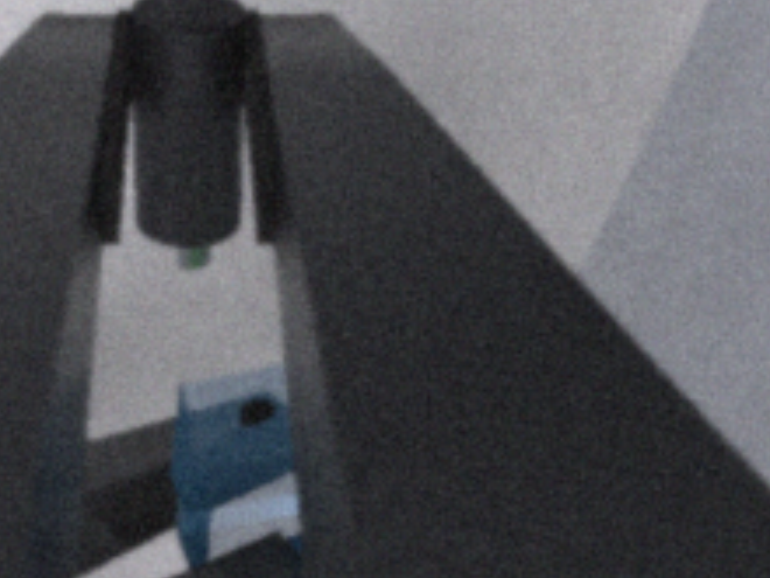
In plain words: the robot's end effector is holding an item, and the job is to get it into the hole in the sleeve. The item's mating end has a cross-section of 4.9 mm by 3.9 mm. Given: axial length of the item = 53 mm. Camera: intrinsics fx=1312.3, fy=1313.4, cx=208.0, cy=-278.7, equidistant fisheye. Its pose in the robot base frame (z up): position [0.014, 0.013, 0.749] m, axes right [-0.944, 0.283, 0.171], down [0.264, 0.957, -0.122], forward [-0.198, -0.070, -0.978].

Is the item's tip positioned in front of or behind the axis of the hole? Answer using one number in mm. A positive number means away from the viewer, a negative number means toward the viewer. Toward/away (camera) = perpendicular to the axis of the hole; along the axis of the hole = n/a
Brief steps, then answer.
Tip at (188, 258), hole at (253, 412)
Gap along the axis ≈ 27.7 mm
Pushed straight in, it lands at (251, 455)
Its miss has a component of 40.2 px toward the viewer
Scale that way ≈ 4.7 px/mm
Offset = 40.2 / 4.7 = 8.6 mm
Answer: -8.6
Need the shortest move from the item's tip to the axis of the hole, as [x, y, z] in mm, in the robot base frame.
[-2.5, -1.3, -8.3]
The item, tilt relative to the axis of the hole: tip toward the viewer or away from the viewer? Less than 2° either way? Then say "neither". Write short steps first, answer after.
If it were straight, the item would be seen about 63° from end-on
It's seen about 56° from end-on
Its tail end leans 63 - 56 = 7° toward the viewer, so its tip points away from the viewer
Answer: away
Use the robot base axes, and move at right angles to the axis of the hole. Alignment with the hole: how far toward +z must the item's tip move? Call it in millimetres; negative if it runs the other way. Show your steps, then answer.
Move to the right ≈ 1.8 mm, along [-1.00, 0.01, 0.08]
Move away from the viewer ≈ 8.5 mm, along [-0.08, -0.15, -0.98]
z: 1.8 × 0.08 + 8.5 × -0.98 = -8.2 mm
Answer: -8.2
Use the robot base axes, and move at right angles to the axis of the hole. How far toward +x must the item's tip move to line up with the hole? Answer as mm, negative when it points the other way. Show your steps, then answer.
Move to the right ≈ 1.8 mm, along [-1.00, 0.01, 0.08]
Move away from the viewer ≈ 8.5 mm, along [-0.08, -0.15, -0.98]
x: 1.8 × -1.0 + 8.5 × -0.08 = -2.5 mm
Answer: -2.5
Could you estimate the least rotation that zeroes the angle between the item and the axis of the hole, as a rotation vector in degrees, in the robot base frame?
[8, 2, 13]
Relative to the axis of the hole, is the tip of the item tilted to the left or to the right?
left
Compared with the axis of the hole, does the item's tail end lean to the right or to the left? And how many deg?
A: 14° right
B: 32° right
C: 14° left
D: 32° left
A
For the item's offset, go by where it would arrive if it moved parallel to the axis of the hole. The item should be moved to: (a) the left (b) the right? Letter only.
b
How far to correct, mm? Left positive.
-1.8 mm
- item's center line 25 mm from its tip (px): (187, 49)
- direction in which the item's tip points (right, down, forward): [0.00, 0.98, 0.18]
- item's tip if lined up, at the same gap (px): (194, 221)
